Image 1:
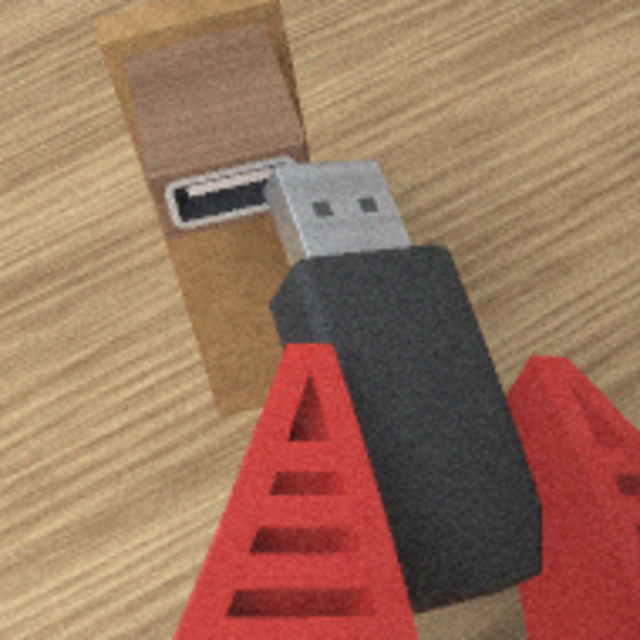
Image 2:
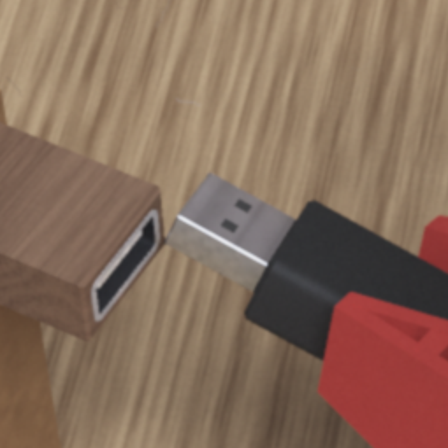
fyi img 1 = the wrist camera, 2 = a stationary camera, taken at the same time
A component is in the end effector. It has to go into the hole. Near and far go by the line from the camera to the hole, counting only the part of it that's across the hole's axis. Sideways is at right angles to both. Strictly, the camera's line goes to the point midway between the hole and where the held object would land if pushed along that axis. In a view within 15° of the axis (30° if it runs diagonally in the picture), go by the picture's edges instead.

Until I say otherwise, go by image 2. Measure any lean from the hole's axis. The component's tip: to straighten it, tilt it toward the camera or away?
Away, by 17°.

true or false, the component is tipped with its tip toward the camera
true

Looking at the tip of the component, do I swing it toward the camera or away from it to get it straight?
Away

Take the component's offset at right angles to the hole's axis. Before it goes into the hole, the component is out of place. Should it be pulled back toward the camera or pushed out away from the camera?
Pulled back

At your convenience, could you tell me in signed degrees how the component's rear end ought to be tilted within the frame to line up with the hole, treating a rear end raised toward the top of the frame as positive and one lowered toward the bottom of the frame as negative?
+6°

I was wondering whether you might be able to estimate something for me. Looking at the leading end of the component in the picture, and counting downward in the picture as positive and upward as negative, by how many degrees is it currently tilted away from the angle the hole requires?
-6°

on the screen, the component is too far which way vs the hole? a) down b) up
b
